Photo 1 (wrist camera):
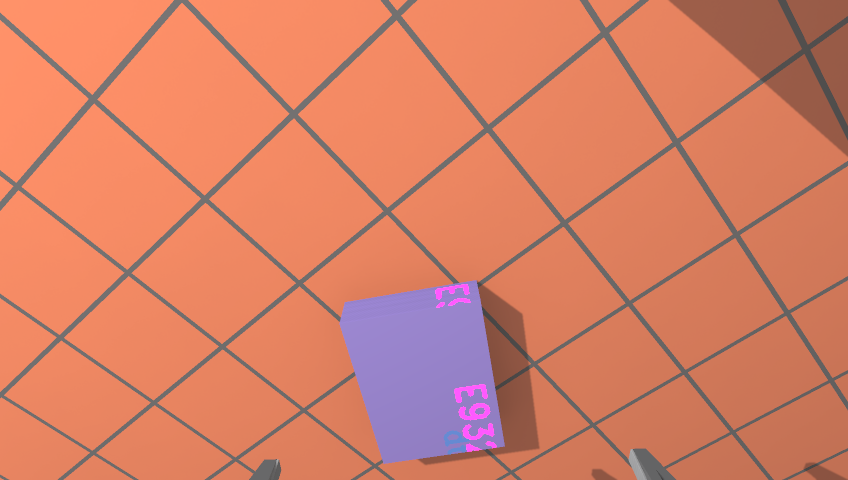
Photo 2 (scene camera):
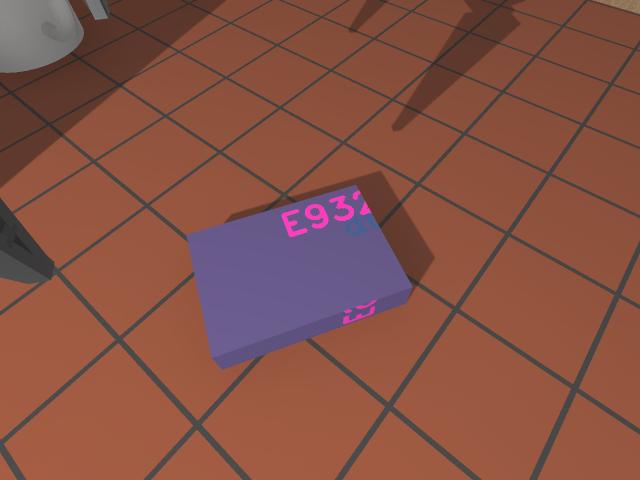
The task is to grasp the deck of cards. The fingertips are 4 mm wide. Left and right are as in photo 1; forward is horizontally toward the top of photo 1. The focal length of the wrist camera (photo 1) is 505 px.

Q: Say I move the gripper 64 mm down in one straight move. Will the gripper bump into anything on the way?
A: No.
